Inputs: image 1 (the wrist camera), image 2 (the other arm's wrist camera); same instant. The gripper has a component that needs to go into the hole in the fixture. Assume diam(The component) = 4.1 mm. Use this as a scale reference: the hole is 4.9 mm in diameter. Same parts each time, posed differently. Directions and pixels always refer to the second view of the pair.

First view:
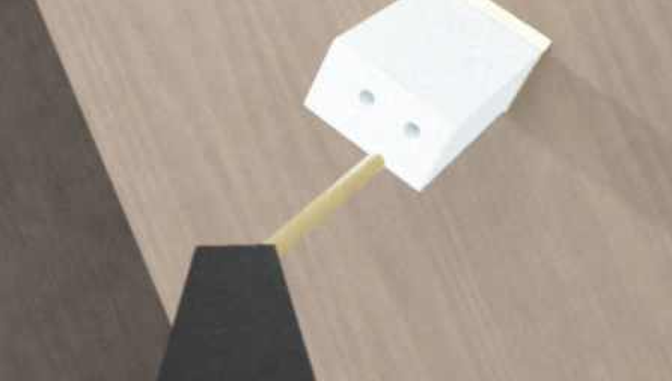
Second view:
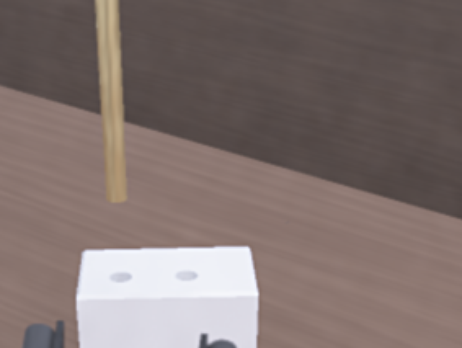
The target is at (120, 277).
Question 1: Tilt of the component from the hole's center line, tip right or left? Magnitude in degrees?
0 deg
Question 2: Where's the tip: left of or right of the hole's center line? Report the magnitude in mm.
0 mm
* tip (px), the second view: (116, 198)
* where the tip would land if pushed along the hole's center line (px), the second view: (120, 277)
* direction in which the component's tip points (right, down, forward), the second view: [0.02, 0.83, 0.55]

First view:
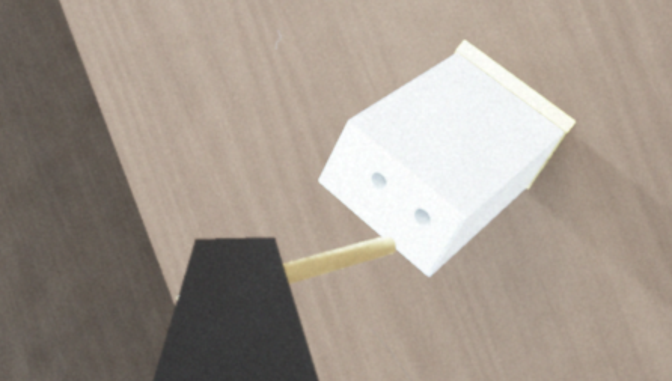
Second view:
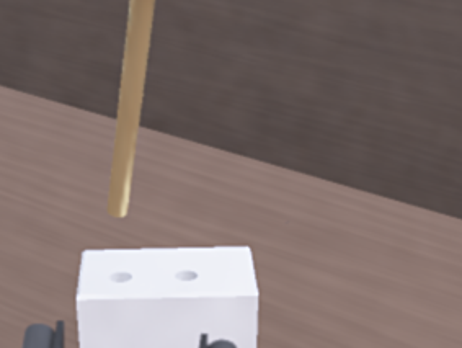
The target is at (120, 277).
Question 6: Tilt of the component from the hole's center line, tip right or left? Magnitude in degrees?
left, 8 deg
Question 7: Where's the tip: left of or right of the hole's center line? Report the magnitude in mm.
0 mm
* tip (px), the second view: (117, 210)
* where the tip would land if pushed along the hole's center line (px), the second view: (120, 277)
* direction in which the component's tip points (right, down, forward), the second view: [-0.13, 0.64, 0.76]

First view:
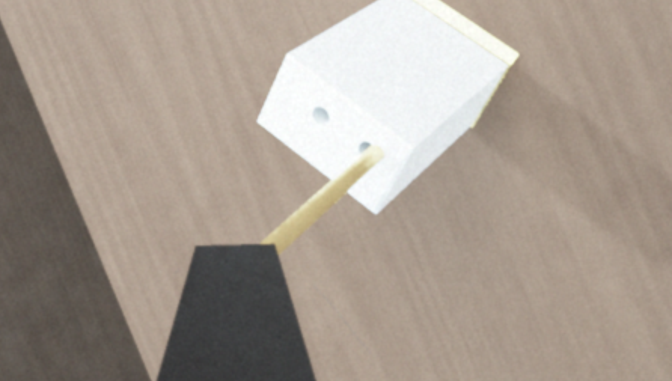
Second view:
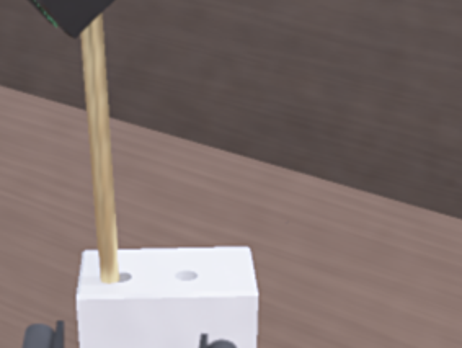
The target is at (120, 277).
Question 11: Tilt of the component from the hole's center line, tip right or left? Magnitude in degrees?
right, 1 deg
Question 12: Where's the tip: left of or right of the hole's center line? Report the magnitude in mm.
left, 2 mm
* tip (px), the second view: (110, 279)
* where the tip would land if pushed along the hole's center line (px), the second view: (110, 280)
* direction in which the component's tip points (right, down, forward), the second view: [0.04, 0.85, 0.53]

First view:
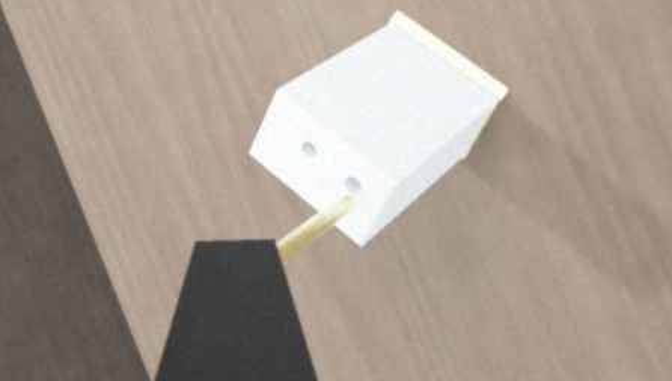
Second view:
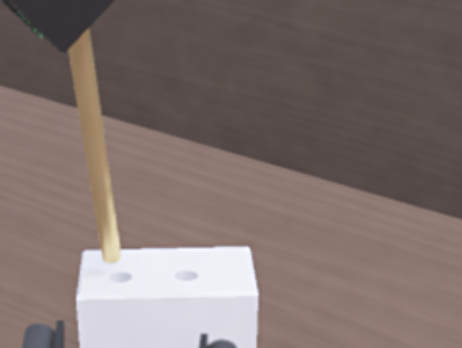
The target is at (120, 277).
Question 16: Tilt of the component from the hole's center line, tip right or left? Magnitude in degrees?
right, 4 deg
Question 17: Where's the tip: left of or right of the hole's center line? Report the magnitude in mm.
left, 2 mm
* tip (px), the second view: (111, 257)
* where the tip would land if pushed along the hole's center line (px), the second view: (112, 272)
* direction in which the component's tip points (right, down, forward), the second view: [0.08, 0.66, 0.74]

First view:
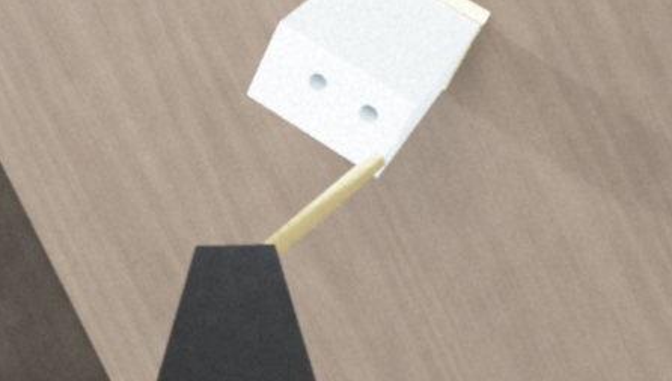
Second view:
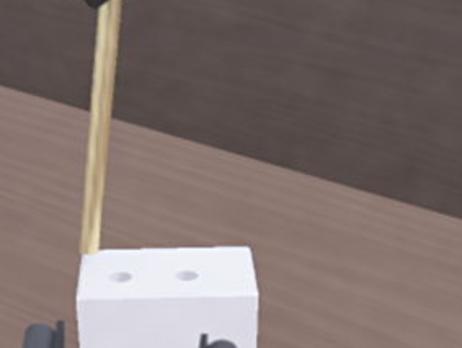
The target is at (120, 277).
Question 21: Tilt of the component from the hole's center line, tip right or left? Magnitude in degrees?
left, 8 deg
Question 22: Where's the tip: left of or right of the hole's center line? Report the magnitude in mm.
left, 6 mm
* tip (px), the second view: (88, 251)
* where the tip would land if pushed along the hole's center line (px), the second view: (88, 261)
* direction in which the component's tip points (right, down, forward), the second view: [-0.12, 0.86, 0.50]

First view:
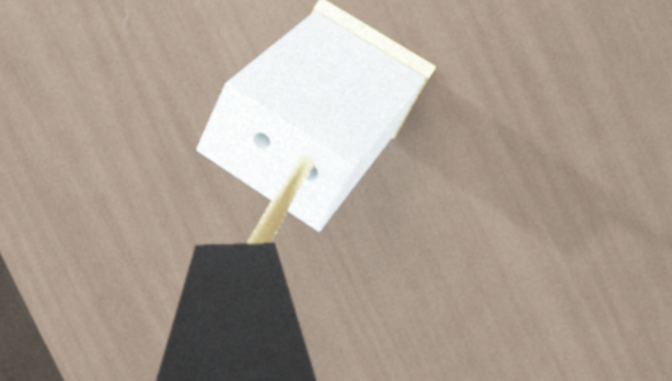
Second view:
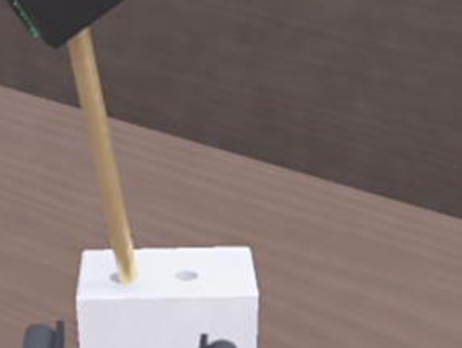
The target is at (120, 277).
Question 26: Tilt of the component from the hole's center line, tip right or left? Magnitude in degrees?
right, 8 deg
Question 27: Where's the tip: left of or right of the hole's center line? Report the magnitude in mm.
right, 2 mm
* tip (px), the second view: (128, 277)
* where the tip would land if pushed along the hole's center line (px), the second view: (128, 283)
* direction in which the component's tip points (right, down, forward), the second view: [0.15, 0.74, 0.66]
